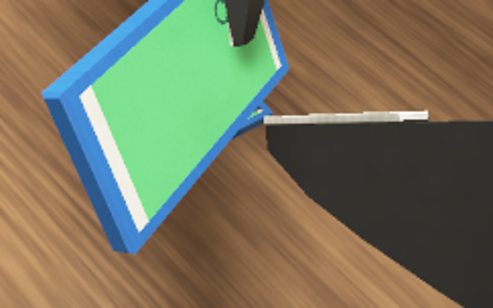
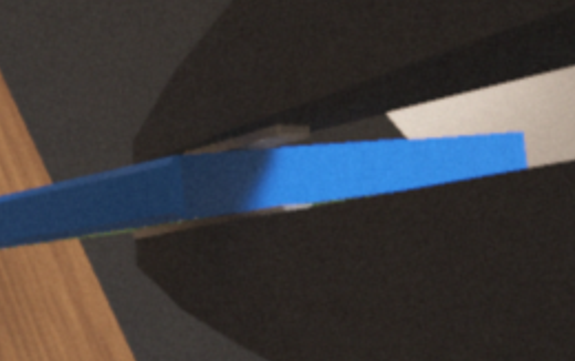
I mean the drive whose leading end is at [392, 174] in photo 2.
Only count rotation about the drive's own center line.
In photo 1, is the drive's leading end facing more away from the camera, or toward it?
Toward
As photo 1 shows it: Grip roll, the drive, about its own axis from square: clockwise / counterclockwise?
Clockwise
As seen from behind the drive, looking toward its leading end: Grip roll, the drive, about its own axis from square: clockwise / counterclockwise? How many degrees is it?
2° counterclockwise
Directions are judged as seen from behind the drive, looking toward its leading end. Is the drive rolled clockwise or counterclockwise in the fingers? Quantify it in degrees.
2° counterclockwise
